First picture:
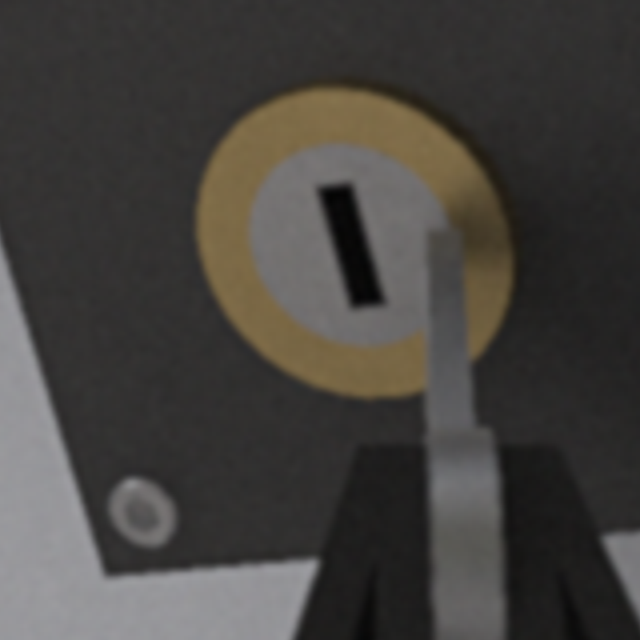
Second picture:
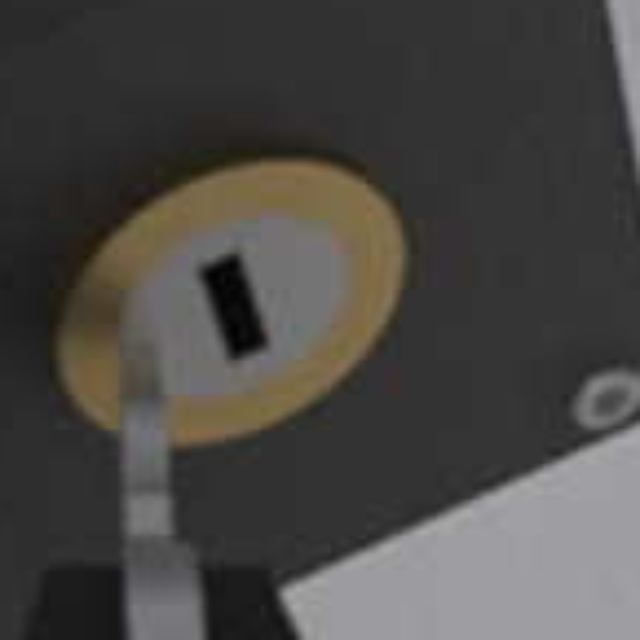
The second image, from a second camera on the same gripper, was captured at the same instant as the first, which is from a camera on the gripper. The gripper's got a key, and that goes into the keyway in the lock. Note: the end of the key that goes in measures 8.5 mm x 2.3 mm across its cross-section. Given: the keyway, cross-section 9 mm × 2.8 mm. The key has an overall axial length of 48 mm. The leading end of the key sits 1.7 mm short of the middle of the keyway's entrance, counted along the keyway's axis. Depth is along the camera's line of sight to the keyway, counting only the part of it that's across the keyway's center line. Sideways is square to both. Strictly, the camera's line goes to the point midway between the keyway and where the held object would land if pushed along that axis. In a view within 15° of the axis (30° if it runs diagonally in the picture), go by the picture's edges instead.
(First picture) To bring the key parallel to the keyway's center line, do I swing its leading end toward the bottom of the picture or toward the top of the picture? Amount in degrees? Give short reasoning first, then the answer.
Leading end at [441, 259]
30 mm back along its center line: [456, 572]
If it were straight, that would be at [280, 480]
The difference has a component of 80.7 px toward the bottom of the picture
At about 16.25 px/mm, that's 80.7 / 16.25 = 5.0 mm
Its back end leans asin(5.0 / 30) = 10° that way, so its leading end points toward the top of the picture
So: 10 degrees down
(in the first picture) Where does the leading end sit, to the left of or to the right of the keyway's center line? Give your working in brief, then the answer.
Leading end at [441, 259], keyway at [351, 245]
Gap along the axis ≈ 1.7 mm
Pushed straight in, it lands at [448, 249]
Its miss has a component of 98.0 px right
Scale that way ≈ 14.58 px/mm
Offset = 98.0 / 14.58 = 6.7 mm
So: right
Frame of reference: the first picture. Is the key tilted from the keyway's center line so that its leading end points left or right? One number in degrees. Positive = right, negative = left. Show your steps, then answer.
Leading end at [441, 259]
30 mm back along its center line: [456, 572]
If it were straight, that would be at [280, 480]
The difference has a component of 167.3 px right
At about 17.68 px/mm, that's 167.3 / 17.68 = 9.5 mm
Its back end leans asin(9.5 / 30) = 18° that way, so its leading end points left
So: -18
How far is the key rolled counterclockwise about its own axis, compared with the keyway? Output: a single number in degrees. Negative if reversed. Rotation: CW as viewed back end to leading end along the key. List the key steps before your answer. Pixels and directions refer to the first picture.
Across its leading end, its midline runs from [423, 259] to [458, 259]
Matched to the keyway, that would run from [424, 264] to [457, 255]
So it's rolled about 17° clockwise
So: -17
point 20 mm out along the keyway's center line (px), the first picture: [242, 379]
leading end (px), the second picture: [138, 360]
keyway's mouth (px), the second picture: [234, 307]
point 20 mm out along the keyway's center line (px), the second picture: [370, 543]
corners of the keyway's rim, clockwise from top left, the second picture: [196, 267], [239, 248], [271, 346], [229, 364]
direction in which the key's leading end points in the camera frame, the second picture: [0.00, -0.45, 0.89]
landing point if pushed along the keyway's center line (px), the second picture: [128, 341]
